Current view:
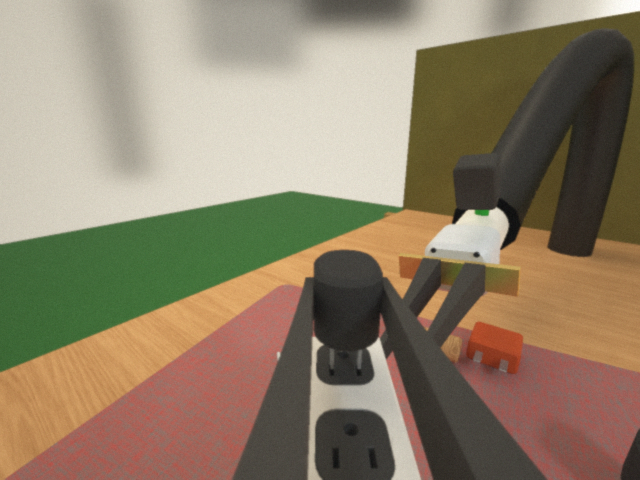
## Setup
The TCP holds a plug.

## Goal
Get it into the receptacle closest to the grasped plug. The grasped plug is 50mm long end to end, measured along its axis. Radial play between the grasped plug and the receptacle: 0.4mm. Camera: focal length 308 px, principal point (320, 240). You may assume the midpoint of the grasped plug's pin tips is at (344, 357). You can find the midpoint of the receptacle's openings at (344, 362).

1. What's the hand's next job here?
It's lined up and straight, so guide it straight in.
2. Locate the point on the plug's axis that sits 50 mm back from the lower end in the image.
(347, 263)
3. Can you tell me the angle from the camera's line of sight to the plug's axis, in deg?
51 degrees
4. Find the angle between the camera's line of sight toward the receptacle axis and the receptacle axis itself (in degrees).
50 degrees
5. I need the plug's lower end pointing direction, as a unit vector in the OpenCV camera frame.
[0.00, 0.95, 0.32]
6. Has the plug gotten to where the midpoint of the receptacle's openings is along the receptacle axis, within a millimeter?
No
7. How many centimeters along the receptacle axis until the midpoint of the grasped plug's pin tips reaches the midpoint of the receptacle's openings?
0.29 cm
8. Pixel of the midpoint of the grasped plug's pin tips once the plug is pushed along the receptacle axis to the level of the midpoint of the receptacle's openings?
(344, 362)
